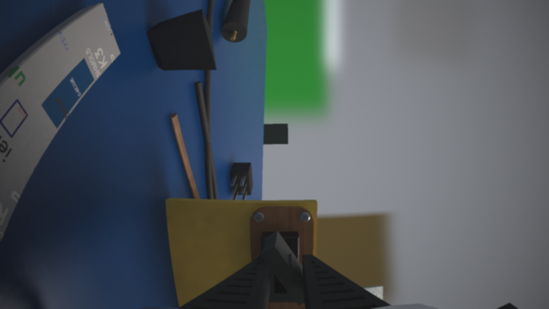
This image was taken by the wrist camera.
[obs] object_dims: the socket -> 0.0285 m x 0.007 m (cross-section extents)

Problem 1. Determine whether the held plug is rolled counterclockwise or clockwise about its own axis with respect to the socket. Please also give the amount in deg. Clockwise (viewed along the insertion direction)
32 deg counterclockwise

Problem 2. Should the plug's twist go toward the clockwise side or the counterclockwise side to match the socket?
clockwise

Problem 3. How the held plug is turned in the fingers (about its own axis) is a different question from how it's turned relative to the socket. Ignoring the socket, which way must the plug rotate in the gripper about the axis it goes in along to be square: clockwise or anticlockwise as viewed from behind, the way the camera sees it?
clockwise

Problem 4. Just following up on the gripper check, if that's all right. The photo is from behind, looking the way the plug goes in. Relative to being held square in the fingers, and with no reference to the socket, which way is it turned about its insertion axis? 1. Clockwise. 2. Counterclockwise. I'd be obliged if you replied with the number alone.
2

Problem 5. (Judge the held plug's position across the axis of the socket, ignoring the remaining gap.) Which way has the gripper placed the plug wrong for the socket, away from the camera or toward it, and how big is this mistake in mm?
Toward the camera, 14.2 mm.

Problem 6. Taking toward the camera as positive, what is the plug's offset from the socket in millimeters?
14.2 mm

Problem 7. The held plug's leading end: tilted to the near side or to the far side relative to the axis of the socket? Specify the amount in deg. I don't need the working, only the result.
1 deg to the far side
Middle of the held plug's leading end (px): x=287, y=256
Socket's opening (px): x=280, y=272
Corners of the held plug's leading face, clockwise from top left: x=266, y=237, x=277, y=230, x=307, y=273, x=296, y=279
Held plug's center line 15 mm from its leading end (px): x=287, y=268
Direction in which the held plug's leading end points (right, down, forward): [0.04, 0.01, 1.00]
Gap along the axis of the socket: 9.2 mm
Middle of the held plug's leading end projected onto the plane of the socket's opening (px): x=287, y=249
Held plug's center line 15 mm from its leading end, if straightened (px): x=287, y=269
